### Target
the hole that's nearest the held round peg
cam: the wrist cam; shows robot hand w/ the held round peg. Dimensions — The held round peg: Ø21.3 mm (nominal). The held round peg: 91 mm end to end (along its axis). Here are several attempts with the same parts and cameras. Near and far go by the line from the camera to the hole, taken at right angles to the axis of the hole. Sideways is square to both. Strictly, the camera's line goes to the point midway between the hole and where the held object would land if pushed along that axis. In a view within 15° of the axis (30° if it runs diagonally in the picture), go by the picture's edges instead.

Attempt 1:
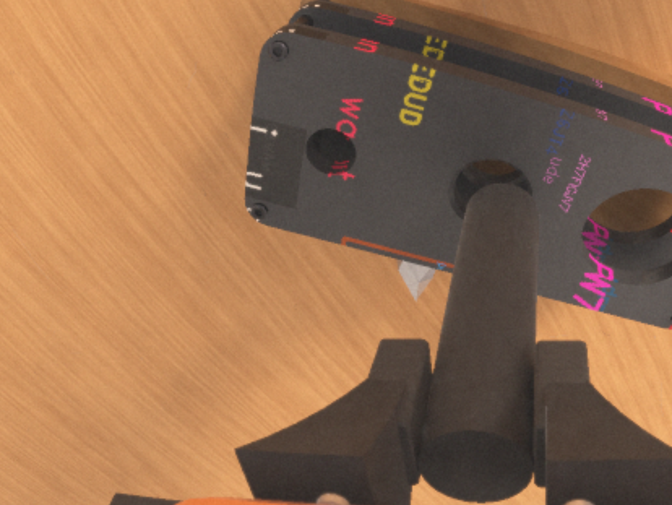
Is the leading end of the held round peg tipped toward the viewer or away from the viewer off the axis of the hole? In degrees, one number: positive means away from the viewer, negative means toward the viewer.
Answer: 5.0
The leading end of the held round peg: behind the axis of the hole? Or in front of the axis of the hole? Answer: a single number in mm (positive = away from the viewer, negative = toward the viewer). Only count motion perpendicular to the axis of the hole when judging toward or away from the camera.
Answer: 4.6
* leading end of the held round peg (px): (502, 216)
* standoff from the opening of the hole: 3.3 mm

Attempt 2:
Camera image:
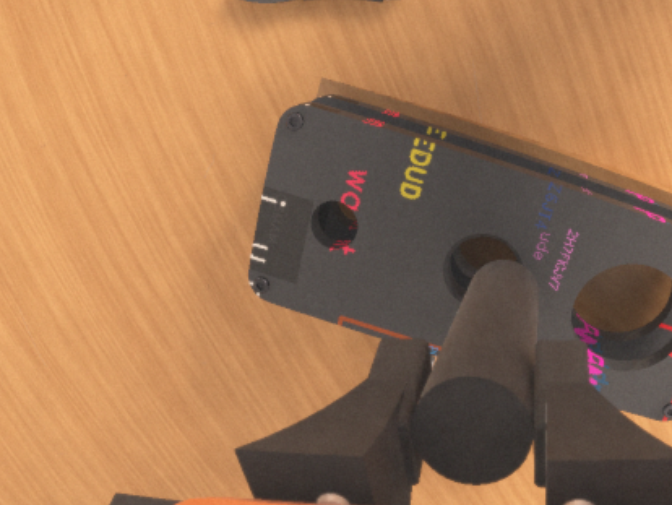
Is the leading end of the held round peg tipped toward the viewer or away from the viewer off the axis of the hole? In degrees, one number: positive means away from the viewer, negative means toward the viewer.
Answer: 7.0
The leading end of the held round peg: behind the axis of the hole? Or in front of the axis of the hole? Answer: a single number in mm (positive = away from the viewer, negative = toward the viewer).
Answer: 5.0
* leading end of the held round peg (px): (503, 294)
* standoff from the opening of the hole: 1.5 mm

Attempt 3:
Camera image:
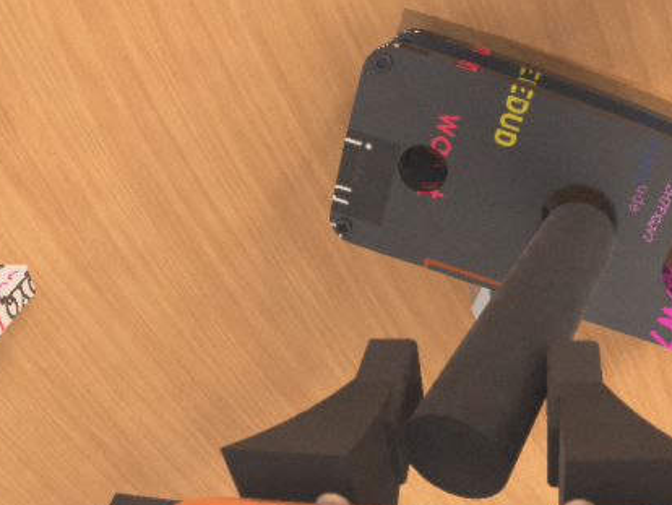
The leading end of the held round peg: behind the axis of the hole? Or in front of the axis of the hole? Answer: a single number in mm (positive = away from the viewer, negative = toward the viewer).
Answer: 1.6
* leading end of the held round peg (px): (579, 236)
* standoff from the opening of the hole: 6.0 mm

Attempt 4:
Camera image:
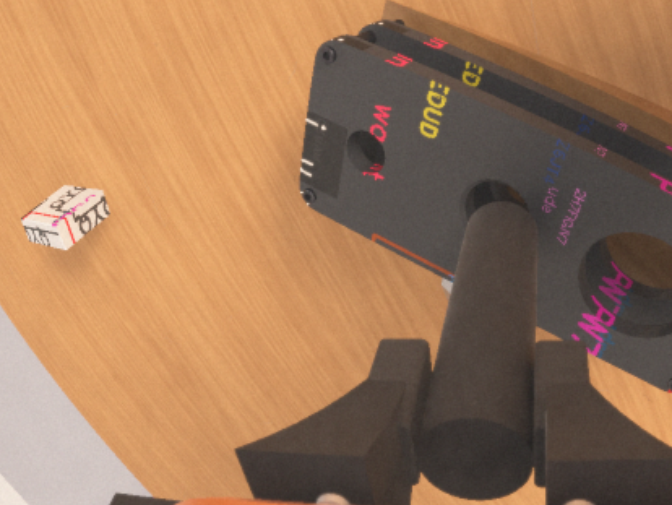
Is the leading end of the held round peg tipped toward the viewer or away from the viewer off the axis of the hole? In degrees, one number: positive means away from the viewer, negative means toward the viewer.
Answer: 15.9
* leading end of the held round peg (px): (502, 234)
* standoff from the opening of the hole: 6.7 mm

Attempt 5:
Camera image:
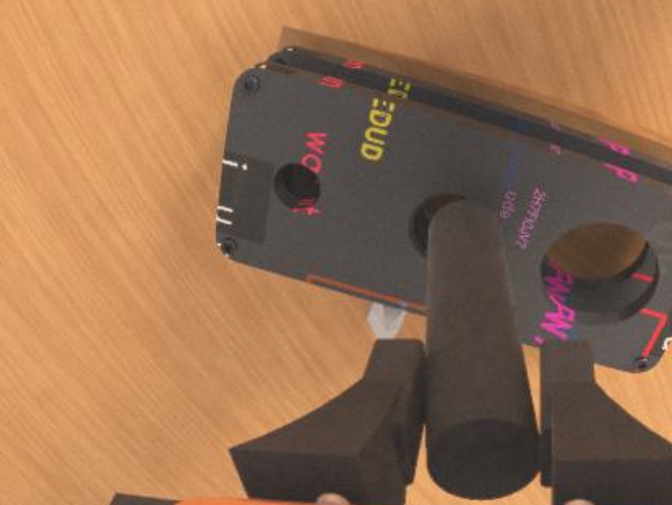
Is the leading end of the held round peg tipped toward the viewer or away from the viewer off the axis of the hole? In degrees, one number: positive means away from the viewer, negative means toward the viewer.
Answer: 2.7
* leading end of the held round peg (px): (464, 233)
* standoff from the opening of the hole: 1.6 mm
